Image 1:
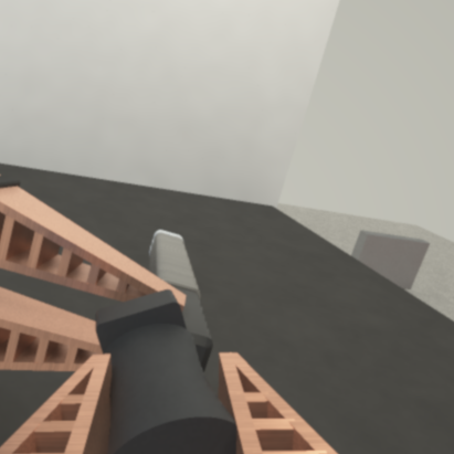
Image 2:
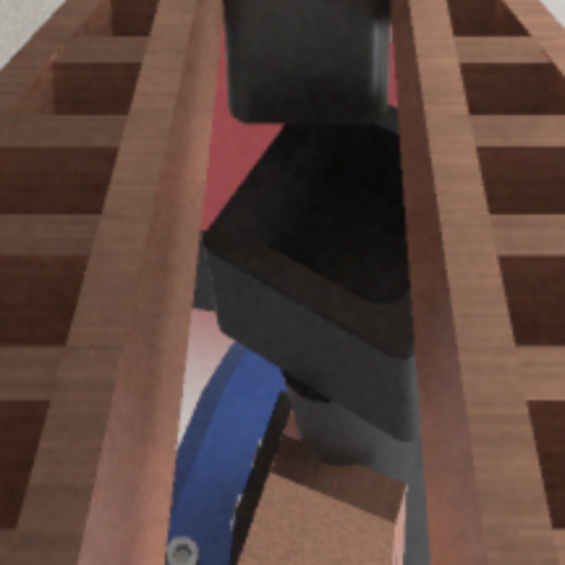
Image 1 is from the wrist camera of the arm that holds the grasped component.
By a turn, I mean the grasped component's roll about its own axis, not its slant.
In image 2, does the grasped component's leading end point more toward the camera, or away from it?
toward
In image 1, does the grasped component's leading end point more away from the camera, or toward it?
away
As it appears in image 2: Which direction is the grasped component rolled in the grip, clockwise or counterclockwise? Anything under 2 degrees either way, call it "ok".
clockwise
